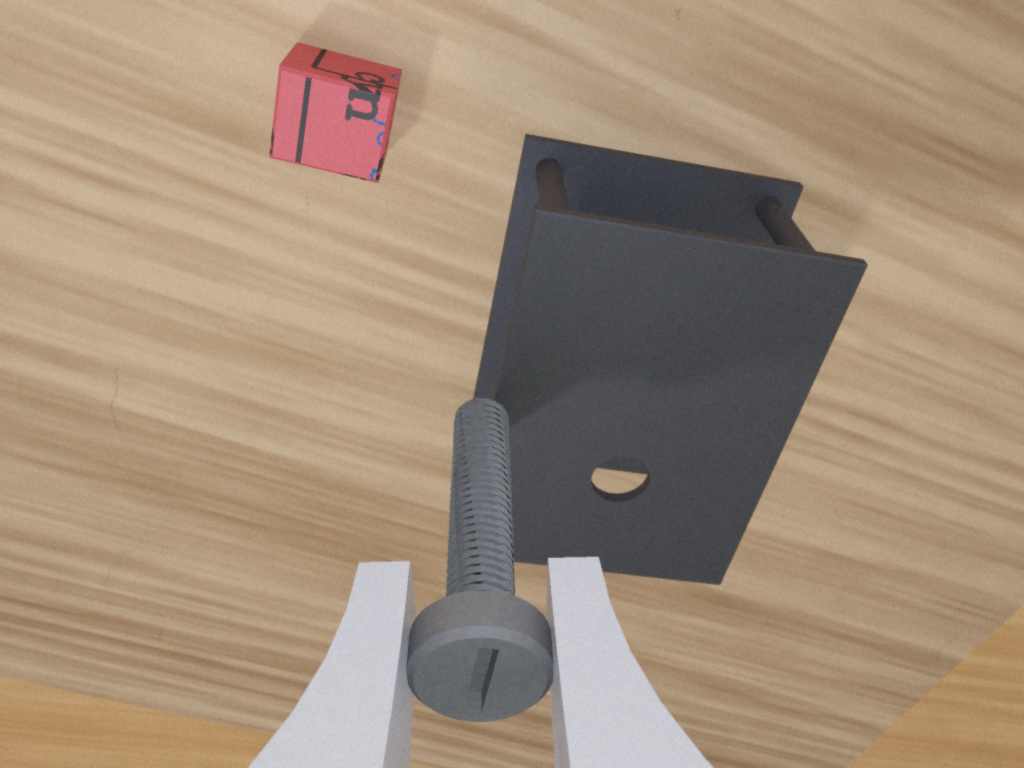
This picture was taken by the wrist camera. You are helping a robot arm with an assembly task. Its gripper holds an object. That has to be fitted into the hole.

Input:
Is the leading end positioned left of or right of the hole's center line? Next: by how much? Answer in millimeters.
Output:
24.6 mm left
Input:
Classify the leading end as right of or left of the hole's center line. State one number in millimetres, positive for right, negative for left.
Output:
-24.6
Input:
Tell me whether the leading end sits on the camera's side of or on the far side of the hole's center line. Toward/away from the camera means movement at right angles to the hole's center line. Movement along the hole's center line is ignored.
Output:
Camera's side
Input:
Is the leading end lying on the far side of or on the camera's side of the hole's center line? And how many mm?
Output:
18.0 mm to the camera's side
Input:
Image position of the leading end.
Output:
(481, 418)
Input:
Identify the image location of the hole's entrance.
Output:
(620, 479)
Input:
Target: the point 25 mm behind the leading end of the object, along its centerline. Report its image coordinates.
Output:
(480, 513)
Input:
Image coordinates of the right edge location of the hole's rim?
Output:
(650, 476)
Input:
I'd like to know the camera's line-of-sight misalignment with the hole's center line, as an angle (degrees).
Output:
41
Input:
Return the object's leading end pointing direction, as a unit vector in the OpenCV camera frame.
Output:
[-0.03, -0.56, 0.83]
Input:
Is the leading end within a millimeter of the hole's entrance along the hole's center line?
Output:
Yes
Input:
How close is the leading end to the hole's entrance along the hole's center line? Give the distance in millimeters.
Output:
0.2 mm
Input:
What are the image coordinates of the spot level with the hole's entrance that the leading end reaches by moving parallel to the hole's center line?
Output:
(481, 418)
